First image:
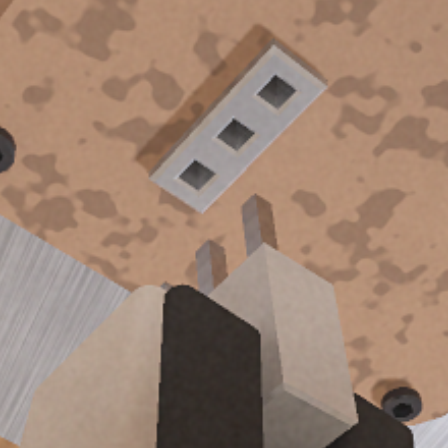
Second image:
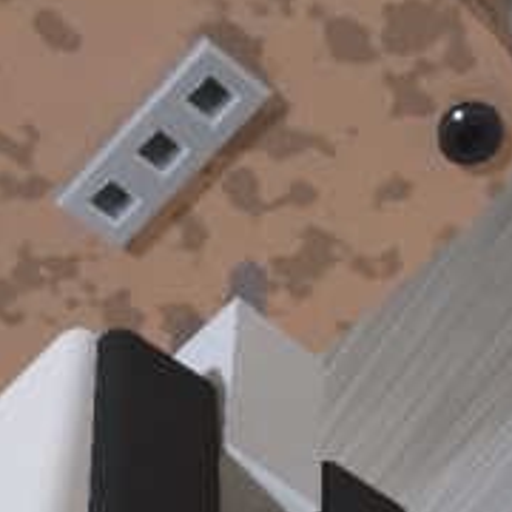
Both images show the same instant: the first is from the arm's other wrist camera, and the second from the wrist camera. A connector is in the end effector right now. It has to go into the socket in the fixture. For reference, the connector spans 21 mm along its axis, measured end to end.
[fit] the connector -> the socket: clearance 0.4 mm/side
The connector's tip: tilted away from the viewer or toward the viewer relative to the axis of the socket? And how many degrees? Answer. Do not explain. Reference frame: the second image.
Away, 2°
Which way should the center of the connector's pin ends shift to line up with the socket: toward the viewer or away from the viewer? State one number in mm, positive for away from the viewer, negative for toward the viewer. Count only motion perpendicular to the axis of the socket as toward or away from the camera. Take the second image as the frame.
-1.5
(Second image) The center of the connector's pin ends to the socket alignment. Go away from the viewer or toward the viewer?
Toward
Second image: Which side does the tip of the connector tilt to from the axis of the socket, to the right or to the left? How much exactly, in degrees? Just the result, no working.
Right, 3°
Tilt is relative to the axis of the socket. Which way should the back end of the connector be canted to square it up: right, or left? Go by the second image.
It should be canted right.
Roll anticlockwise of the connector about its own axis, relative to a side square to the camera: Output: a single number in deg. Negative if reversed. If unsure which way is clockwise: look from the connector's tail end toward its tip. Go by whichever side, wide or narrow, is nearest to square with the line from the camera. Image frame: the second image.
-35
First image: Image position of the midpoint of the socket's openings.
[235, 137]
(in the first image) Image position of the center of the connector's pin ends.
[210, 249]
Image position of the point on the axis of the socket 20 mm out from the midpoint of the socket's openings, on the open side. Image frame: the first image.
[245, 299]
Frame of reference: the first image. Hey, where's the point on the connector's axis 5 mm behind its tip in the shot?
[214, 297]
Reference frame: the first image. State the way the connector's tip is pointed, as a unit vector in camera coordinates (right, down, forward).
[-0.07, -0.78, 0.62]
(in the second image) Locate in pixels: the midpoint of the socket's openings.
[160, 153]
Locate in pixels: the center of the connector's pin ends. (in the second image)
[191, 325]
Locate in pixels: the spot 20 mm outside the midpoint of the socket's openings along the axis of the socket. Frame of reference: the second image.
[147, 340]
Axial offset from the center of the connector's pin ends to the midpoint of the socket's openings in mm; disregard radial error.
16.4 mm
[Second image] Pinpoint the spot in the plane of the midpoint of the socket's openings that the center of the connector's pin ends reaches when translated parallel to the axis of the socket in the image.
[197, 175]
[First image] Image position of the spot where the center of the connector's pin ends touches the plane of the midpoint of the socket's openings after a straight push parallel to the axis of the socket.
[205, 120]
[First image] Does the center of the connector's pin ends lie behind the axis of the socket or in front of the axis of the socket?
In front
